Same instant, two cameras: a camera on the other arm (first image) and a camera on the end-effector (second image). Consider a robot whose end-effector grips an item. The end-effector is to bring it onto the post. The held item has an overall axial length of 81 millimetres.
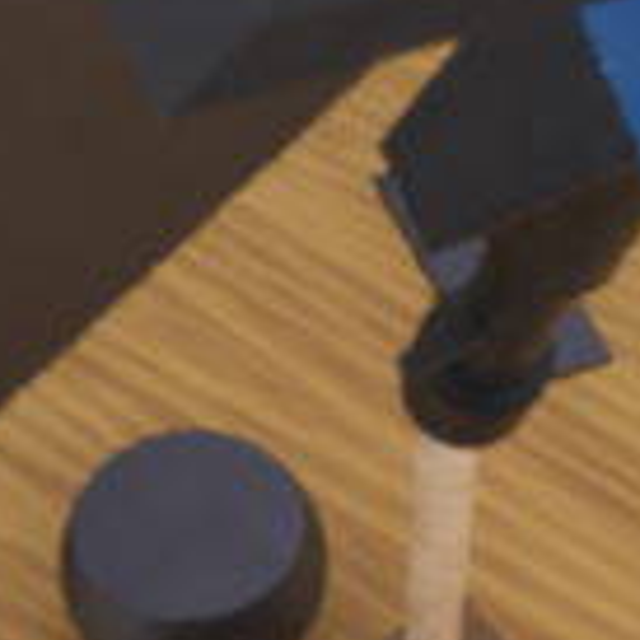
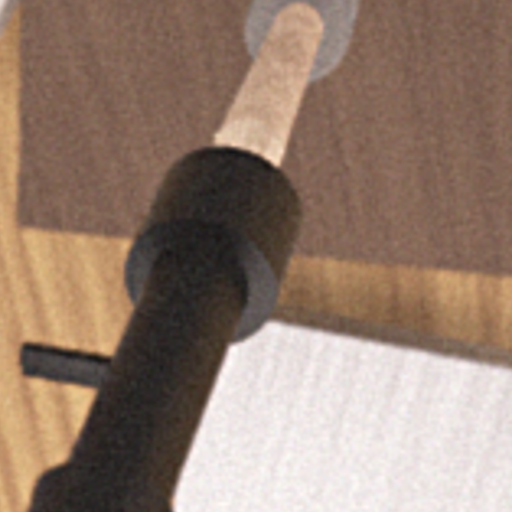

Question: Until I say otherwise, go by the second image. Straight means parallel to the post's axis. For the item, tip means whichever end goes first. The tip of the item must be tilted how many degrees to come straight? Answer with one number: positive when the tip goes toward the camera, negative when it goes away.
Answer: -21°

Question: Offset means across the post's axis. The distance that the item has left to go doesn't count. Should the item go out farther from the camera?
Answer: No

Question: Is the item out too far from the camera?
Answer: Yes
